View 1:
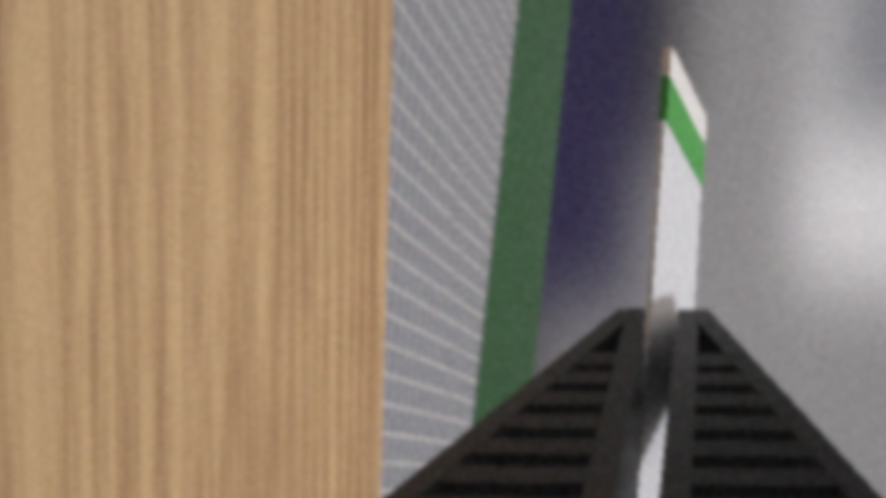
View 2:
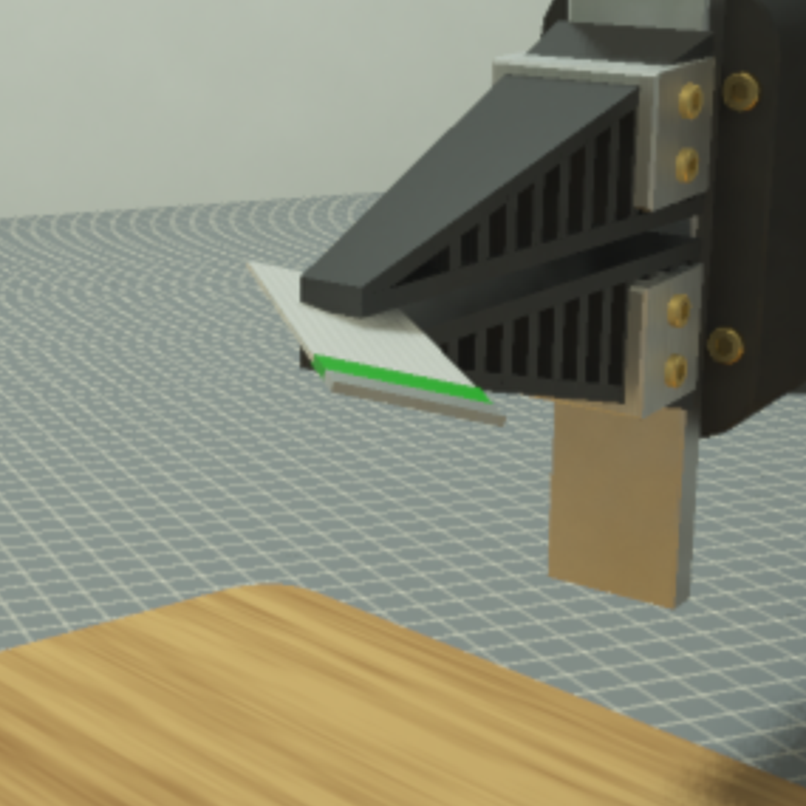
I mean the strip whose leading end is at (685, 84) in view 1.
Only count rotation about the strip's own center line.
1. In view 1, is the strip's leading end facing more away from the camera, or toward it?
away

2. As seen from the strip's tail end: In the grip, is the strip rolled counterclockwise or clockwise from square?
counterclockwise

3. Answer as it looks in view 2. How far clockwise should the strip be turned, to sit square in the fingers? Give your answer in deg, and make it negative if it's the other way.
-14
